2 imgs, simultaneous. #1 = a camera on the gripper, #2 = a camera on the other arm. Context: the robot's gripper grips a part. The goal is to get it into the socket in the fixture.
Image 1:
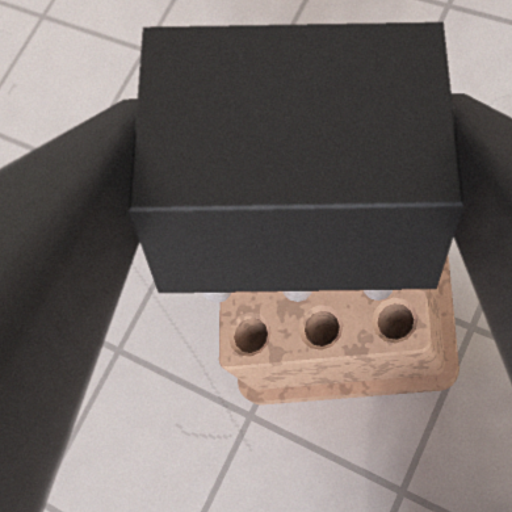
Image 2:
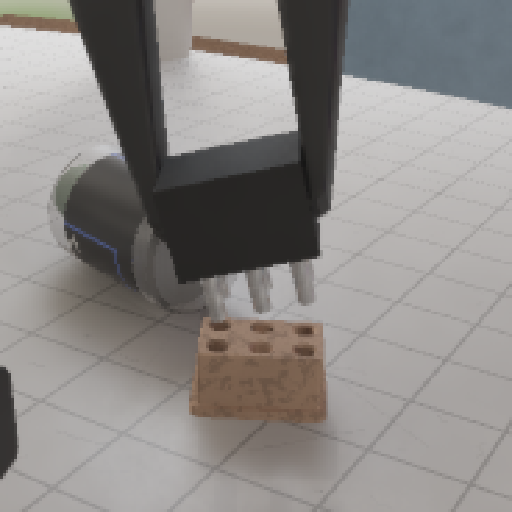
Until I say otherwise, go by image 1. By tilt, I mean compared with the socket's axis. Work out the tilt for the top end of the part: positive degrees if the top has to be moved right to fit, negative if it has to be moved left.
-15°
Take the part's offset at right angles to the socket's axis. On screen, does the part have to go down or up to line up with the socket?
Down
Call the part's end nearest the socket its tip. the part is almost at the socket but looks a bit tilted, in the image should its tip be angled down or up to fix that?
its tip should be angled up.
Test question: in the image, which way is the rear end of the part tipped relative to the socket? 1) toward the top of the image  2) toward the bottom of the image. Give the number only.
1
